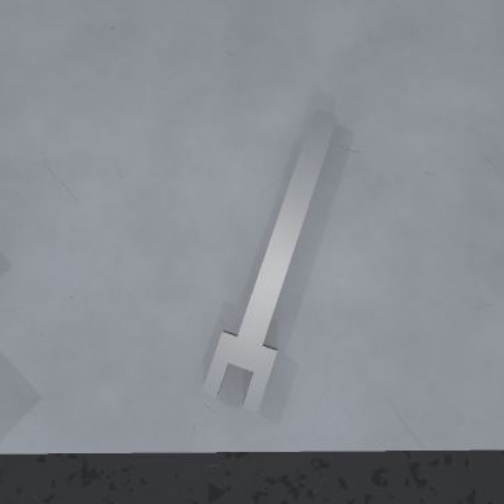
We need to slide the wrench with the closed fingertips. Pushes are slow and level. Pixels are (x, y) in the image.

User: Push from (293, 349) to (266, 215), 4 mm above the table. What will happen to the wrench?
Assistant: It slides along with almost no turn.
